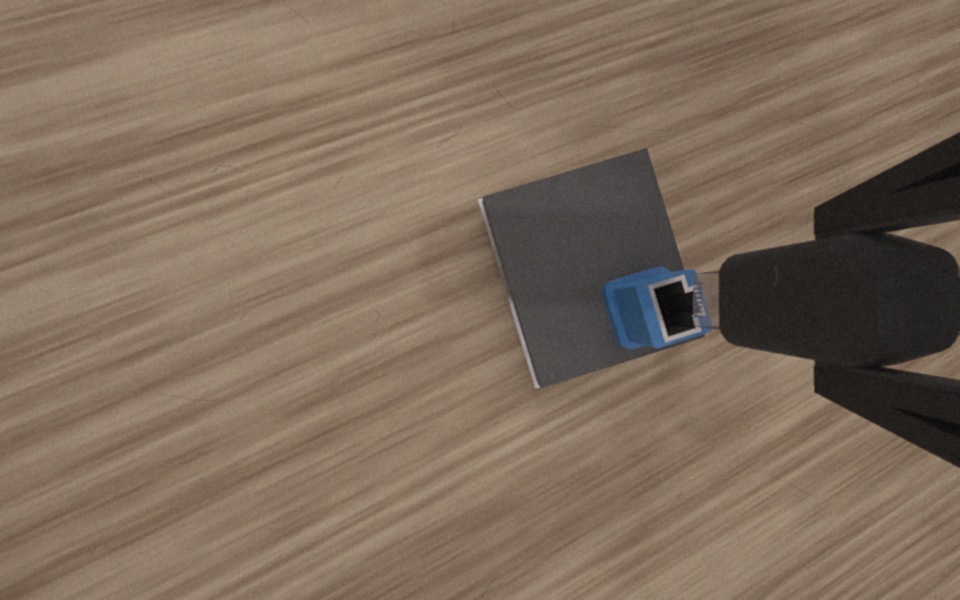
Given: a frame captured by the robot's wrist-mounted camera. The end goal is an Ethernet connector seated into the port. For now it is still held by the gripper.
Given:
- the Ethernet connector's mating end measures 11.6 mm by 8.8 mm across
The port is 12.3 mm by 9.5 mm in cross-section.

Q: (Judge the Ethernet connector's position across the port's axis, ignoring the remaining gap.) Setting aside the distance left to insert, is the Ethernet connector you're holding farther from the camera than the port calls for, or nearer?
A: Farther

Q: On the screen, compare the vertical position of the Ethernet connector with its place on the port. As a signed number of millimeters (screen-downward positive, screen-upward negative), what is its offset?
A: -2 mm

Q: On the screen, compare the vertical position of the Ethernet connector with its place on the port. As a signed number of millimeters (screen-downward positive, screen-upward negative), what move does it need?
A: +2 mm

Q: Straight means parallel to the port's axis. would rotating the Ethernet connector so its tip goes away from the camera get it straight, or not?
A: no

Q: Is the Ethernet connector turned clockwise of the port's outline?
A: Yes.

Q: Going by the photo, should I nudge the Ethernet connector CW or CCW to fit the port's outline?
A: Nudge it 16° CCW.
